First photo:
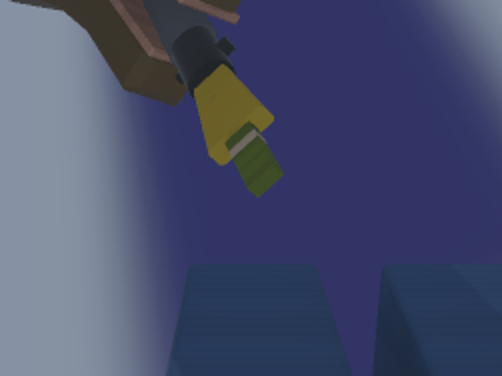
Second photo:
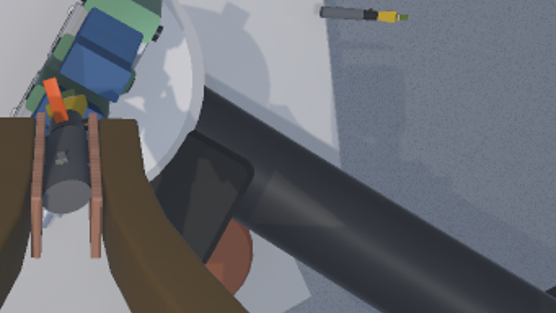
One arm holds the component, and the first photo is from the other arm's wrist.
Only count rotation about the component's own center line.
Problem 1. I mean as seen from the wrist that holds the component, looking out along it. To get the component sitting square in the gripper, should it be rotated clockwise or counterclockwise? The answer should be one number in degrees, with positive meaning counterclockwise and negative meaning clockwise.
-18
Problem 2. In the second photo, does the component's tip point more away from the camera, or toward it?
away
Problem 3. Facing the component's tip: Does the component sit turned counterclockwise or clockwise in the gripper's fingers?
clockwise
